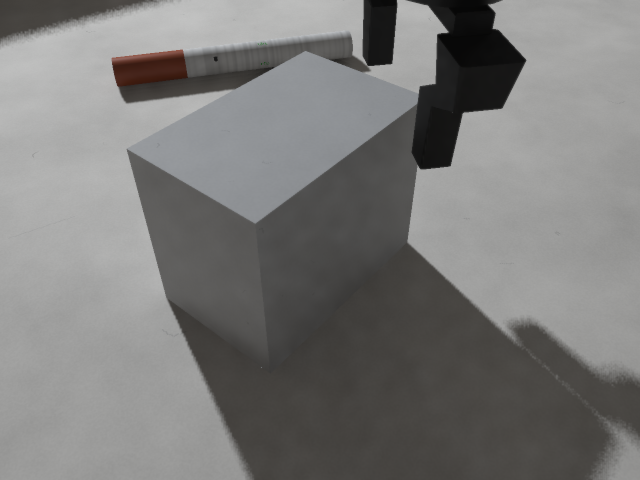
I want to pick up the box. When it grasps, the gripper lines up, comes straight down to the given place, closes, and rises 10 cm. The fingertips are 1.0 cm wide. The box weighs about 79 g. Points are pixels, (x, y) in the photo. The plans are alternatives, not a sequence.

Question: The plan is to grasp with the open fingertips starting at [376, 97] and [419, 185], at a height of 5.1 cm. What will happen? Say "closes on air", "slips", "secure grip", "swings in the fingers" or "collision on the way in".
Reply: slips

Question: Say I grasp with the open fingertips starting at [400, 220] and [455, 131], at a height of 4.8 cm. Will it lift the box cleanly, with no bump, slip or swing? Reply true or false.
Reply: false

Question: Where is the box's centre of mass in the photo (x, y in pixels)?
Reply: [289, 202]
